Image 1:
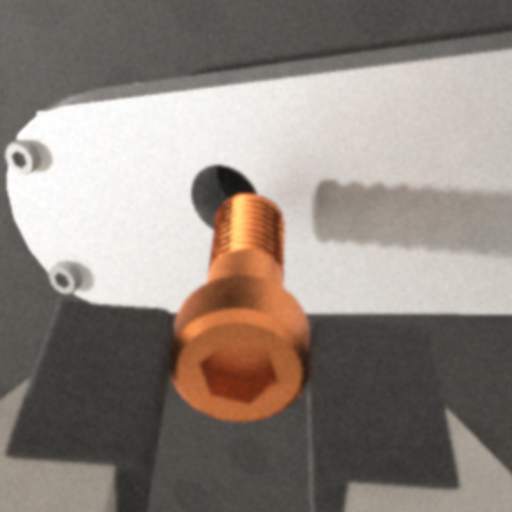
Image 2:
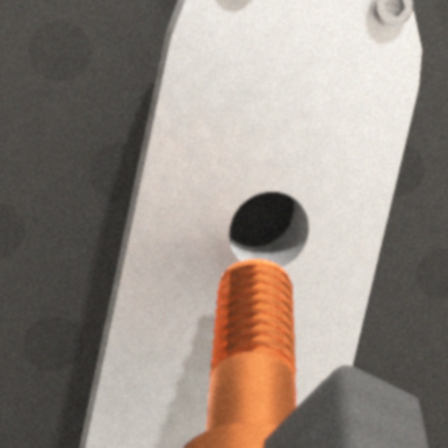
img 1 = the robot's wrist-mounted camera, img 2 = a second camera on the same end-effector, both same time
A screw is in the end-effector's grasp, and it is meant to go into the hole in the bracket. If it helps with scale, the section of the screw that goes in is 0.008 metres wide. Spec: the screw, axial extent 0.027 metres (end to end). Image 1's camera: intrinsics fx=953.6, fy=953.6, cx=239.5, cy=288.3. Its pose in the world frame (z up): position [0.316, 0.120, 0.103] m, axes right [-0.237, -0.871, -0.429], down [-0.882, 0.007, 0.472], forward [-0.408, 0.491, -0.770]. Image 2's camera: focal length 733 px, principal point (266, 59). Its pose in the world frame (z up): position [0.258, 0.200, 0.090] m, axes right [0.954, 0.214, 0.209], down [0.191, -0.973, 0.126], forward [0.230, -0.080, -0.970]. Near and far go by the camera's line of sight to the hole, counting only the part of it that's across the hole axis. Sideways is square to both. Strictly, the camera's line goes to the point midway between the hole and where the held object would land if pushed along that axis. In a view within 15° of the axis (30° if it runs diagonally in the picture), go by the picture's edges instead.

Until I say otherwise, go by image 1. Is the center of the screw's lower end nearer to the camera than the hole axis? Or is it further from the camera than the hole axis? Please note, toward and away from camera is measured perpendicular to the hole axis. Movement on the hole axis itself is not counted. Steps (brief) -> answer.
Image 1: tip at (249, 223), hole at (225, 200)
Image 2: tip at (255, 285), hole at (269, 231)
Let g be the gap along the axis, d the offset away from image 1's camera, and s the offset downward in image 1
s ≈ 3.8 mm
In image 1 it looks -0.3 mm out along the axis: 0.6 g + 0.8 d - 0.02 s = -0.3
In image 2 it looks 4.0 mm out along the axis: 0.4 g - 0.91 d - 0.13 s = 4.0
Solving: g = 3.9 mm, d = -3.2 mm
=> Nearer
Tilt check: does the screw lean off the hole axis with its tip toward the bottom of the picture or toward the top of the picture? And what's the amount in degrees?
Up, 18 degrees
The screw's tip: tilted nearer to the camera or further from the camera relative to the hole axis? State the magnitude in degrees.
Further, 14 degrees
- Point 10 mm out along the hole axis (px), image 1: (183, 238)
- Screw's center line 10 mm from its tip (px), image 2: (253, 364)
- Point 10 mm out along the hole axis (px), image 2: (291, 267)
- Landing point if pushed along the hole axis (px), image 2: (248, 270)
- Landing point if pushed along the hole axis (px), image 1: (264, 209)
